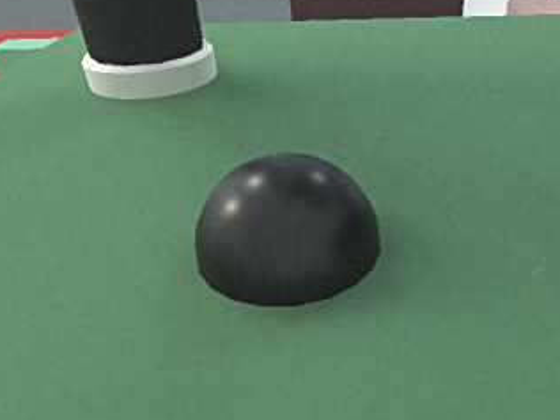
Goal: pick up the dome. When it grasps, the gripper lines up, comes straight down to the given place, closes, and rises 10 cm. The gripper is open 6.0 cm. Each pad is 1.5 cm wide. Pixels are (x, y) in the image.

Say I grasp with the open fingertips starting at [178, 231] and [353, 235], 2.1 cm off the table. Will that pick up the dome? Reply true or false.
false
